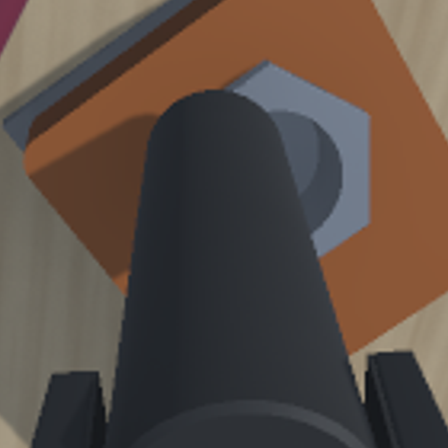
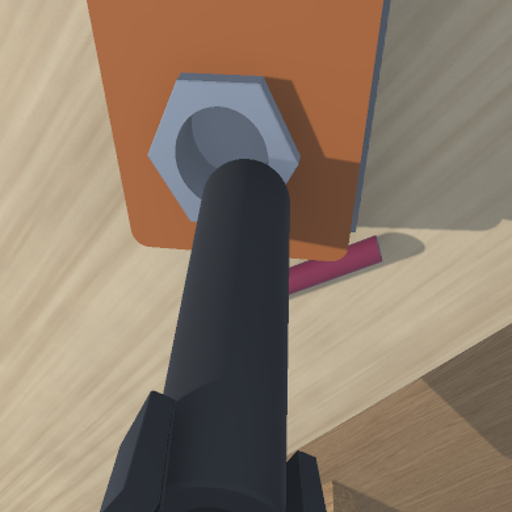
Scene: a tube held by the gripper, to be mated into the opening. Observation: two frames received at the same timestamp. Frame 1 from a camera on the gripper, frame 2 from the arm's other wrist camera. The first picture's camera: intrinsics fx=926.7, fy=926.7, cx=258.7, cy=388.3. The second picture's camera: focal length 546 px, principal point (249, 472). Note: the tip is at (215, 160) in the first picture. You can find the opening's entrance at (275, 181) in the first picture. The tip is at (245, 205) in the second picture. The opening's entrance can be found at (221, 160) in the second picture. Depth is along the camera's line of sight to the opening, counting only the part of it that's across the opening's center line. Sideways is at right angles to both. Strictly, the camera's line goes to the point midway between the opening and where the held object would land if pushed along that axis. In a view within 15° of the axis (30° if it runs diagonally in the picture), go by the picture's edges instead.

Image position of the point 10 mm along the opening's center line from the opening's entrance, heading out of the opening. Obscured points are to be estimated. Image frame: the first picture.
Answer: (283, 192)

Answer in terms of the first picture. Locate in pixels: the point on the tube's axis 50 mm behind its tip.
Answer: (222, 240)

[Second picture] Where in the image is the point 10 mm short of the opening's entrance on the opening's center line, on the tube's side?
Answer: (215, 173)

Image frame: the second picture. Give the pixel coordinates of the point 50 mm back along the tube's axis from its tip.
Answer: (237, 289)

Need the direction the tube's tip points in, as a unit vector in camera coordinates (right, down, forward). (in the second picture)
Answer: [0.05, -0.81, 0.58]

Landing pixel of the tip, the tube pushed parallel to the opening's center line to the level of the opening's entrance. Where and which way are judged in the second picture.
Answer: (247, 200)

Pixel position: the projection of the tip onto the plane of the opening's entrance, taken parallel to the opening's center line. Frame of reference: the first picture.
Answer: (213, 157)

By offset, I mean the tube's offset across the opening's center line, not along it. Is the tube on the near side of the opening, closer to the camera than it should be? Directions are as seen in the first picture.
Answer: Yes

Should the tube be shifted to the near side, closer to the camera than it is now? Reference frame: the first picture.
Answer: No

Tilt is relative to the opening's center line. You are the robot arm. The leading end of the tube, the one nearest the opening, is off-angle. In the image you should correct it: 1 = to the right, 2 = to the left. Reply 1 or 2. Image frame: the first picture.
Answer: 2

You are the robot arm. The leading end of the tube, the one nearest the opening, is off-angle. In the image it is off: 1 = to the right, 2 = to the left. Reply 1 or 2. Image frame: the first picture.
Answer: 1
